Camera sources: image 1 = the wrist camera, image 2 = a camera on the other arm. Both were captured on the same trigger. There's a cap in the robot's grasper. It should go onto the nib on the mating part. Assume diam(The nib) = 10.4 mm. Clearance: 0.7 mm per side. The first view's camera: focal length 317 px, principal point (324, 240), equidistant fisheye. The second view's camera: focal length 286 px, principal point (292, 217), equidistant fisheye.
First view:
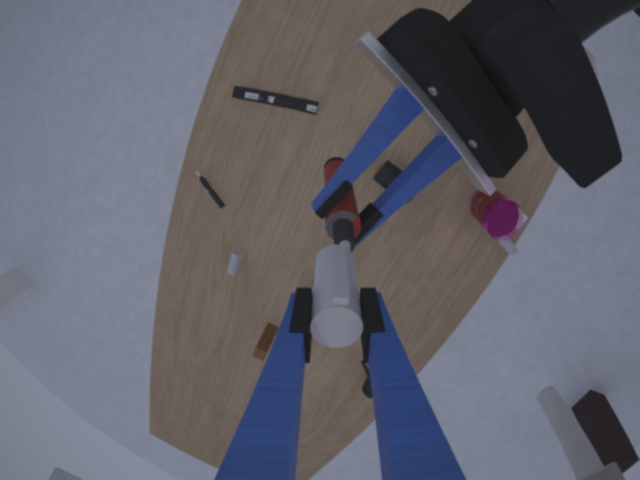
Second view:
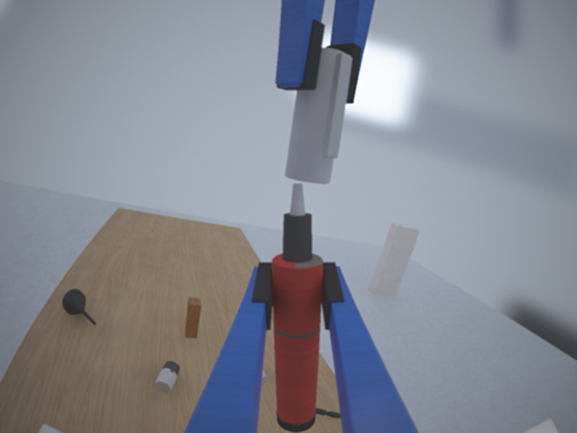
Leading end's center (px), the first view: (334, 261)
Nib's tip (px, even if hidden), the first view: (346, 259)
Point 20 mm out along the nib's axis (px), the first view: (349, 291)
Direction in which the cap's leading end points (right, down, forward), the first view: [0.02, -0.40, 0.92]
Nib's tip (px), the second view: (297, 183)
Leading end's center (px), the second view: (307, 179)
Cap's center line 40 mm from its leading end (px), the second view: (324, 64)
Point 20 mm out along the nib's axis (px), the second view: (297, 123)
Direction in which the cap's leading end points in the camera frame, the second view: [-0.14, 0.95, 0.27]
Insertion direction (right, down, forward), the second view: [0.00, 0.99, 0.16]
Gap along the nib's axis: 1 mm
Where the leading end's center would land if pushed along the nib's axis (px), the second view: (307, 183)
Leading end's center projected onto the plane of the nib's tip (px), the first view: (334, 259)
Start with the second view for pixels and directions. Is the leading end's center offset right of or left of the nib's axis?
Right
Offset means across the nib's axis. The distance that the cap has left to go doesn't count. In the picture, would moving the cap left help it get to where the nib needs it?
Yes
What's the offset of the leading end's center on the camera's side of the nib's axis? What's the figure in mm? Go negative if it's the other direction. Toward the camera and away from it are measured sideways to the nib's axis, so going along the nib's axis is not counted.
-4
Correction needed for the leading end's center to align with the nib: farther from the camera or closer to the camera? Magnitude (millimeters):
Closer, 4 mm
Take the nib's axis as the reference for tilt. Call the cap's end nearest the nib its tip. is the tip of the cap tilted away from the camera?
yes
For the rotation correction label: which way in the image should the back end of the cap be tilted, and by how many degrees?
Left, 8°
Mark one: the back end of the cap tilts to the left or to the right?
right
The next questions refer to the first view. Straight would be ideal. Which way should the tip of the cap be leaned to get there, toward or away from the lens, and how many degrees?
Toward the lens, 10°
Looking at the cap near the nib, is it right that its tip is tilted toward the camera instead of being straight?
No
